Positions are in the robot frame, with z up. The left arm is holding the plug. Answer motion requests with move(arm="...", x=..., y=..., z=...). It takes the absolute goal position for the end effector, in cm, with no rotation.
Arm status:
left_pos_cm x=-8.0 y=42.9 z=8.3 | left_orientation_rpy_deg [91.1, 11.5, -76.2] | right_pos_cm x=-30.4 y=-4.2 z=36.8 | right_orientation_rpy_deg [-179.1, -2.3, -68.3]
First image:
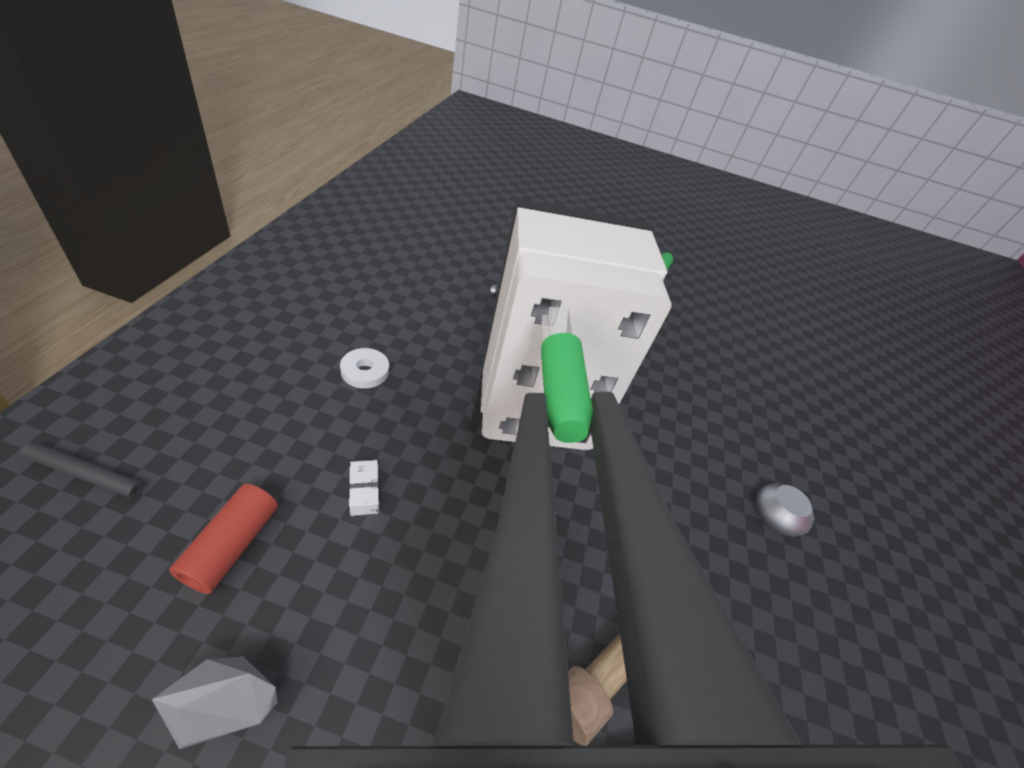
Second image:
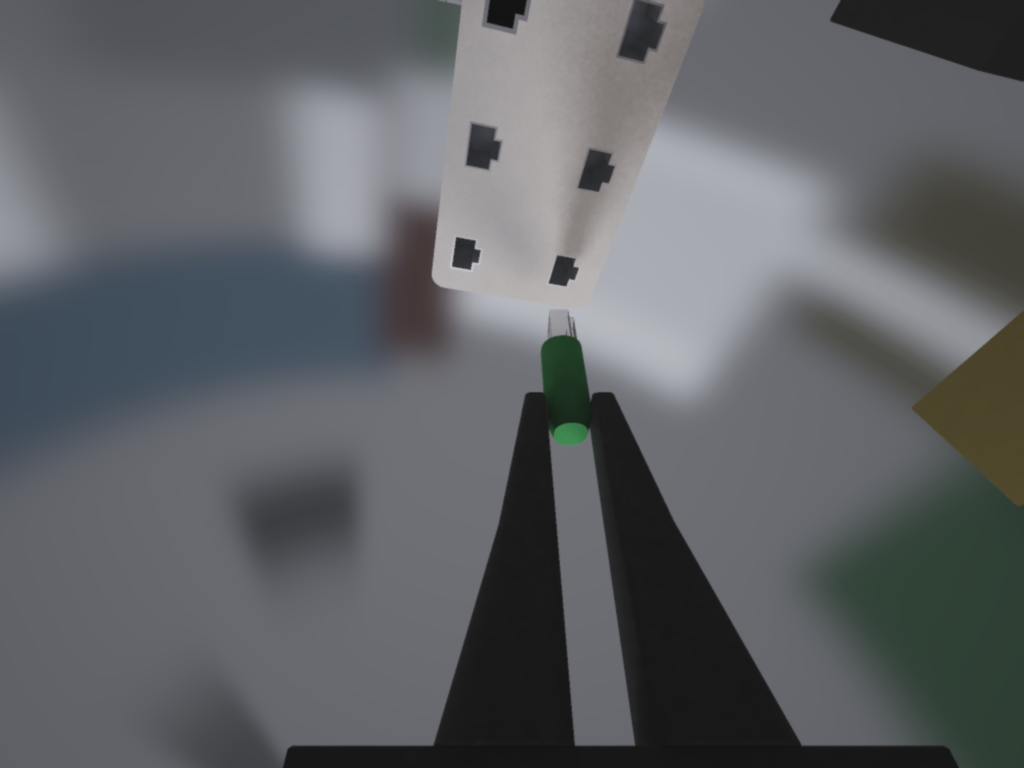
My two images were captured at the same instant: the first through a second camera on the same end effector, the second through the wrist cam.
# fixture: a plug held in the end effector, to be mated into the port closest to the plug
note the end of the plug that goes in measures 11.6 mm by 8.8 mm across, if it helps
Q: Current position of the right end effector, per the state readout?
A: x=-30.4 y=-4.2 z=36.8

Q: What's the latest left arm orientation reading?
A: [91.1, 11.5, -76.2]
